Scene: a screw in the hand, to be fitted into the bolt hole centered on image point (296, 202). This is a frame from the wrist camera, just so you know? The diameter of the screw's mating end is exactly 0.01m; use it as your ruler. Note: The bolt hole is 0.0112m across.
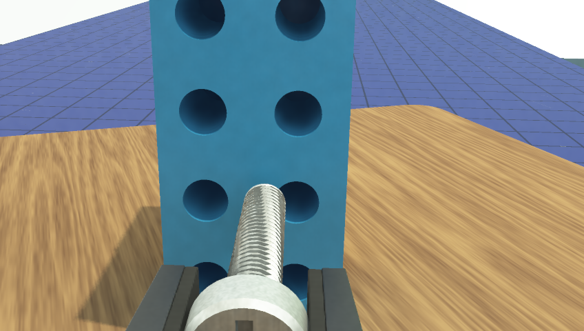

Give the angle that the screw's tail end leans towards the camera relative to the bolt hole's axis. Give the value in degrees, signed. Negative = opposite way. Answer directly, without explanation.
0.0

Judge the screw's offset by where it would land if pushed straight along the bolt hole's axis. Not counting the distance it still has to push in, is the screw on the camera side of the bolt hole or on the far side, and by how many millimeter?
On the camera side, 2 mm.

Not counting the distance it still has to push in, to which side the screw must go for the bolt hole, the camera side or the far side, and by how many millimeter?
To the far side, 2 mm.

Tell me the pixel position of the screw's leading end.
(264, 202)

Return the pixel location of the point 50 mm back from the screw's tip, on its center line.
(249, 323)

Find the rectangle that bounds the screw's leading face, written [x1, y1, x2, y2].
[244, 183, 285, 221]

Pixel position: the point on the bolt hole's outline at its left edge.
(273, 201)

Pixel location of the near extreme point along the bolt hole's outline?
(297, 181)

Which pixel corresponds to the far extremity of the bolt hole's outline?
(294, 223)

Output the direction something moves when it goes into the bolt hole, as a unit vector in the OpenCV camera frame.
[0.01, -0.33, 0.94]

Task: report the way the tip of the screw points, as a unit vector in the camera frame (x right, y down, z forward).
[0.01, -0.33, 0.94]

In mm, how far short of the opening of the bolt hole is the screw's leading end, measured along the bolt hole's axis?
7 mm

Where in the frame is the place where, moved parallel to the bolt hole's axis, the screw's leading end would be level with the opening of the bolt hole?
(266, 191)

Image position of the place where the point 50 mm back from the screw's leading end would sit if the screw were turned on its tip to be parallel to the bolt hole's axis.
(249, 323)
